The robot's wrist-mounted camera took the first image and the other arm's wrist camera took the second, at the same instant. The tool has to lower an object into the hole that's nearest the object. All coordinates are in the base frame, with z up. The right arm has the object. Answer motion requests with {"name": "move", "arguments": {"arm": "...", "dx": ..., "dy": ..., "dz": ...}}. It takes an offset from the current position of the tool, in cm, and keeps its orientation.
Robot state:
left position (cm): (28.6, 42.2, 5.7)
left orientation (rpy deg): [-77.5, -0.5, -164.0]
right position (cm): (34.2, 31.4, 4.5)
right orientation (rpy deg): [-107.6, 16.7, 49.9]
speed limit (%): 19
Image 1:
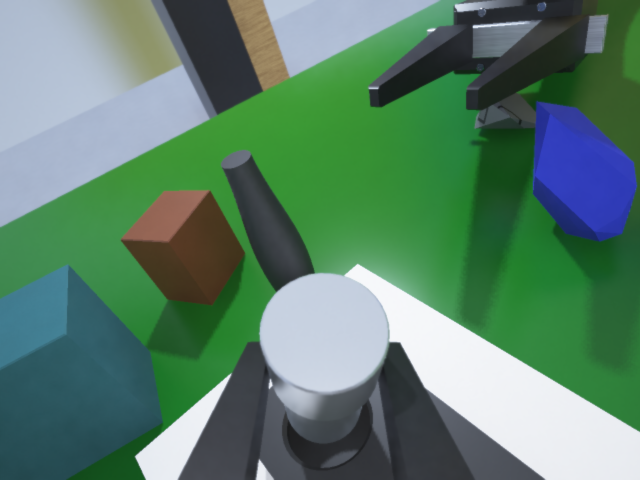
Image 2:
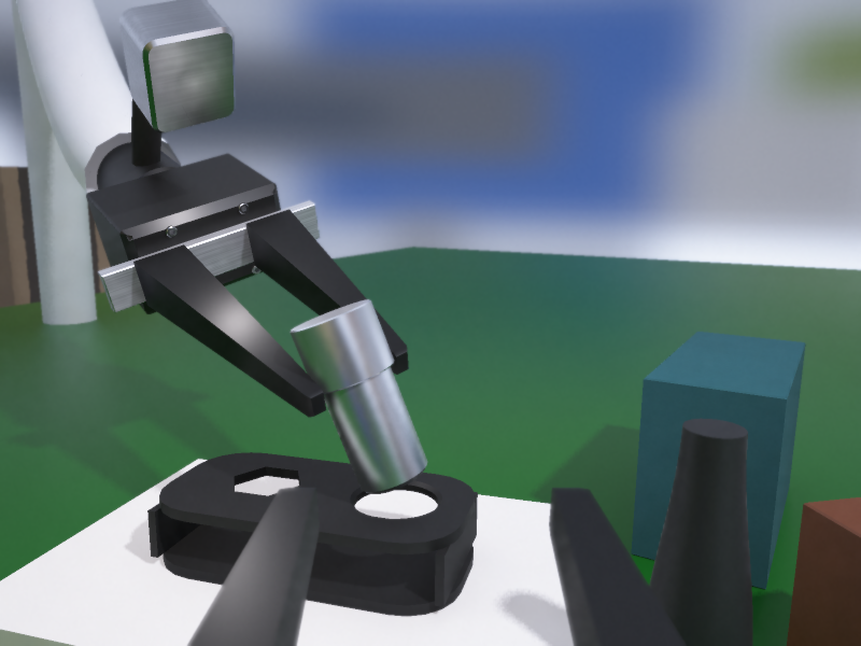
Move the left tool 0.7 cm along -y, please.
{"name": "move", "arguments": {"arm": "left", "dx": 0.0, "dy": -0.7, "dz": 0.0}}

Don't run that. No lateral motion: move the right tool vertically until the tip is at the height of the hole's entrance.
{"name": "move", "arguments": {"arm": "right", "dx": 0.0, "dy": 0.0, "dz": -0.8}}

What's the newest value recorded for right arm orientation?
[-107.6, 16.7, 49.9]
